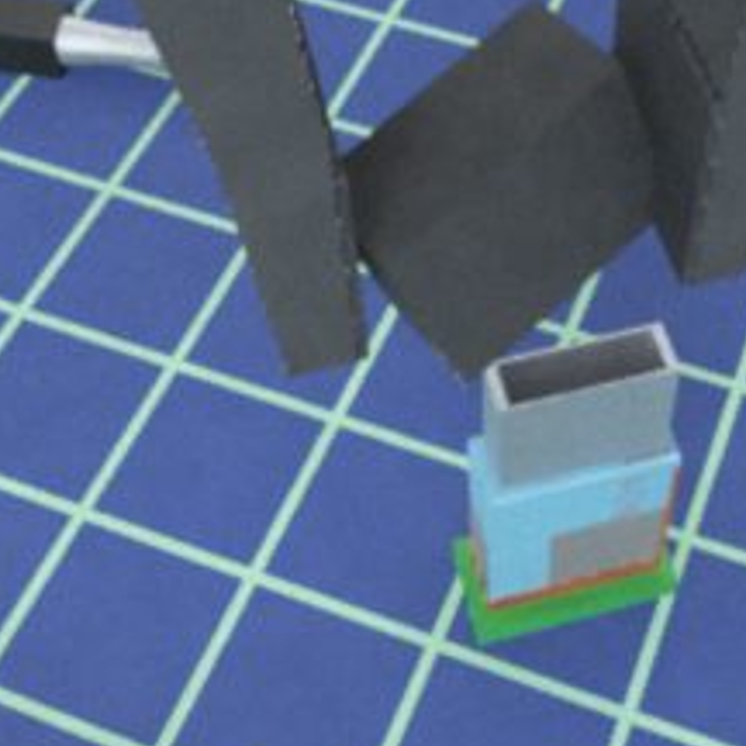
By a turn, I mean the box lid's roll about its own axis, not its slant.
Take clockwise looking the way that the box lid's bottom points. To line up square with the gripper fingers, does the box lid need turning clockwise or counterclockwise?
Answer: clockwise
